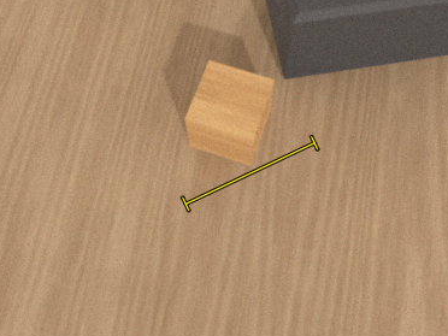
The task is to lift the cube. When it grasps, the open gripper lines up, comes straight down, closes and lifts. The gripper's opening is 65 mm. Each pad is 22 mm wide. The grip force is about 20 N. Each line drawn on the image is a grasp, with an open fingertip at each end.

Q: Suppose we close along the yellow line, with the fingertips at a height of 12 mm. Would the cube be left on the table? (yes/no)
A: yes
